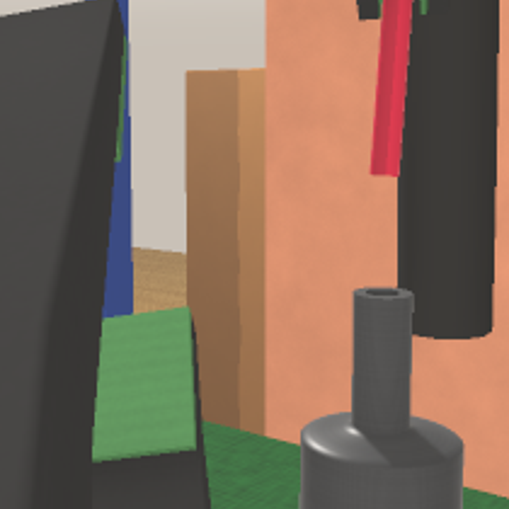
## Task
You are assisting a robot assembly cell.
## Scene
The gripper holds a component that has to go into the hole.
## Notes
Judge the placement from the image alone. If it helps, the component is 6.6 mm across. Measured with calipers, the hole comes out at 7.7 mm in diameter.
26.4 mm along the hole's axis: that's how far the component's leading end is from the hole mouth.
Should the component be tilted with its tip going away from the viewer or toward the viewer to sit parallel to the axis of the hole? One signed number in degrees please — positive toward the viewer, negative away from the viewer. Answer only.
-4
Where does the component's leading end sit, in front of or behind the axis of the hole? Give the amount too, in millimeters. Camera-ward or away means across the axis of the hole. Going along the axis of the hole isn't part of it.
Can't tell exactly from this view: somewhere between 0.0 mm and 12.0 mm behind. I'd look again from closer, or from another side.
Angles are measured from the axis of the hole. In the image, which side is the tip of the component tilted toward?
Left
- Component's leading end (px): [384, 175]
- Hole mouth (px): [382, 292]
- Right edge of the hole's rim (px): [400, 293]
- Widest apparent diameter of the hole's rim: 35 px
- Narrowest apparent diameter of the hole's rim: 7 px
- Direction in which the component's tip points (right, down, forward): [-0.06, 1.00, 0.06]
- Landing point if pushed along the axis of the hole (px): [382, 289]
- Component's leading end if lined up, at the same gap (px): [384, 177]
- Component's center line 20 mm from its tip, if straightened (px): [385, 87]
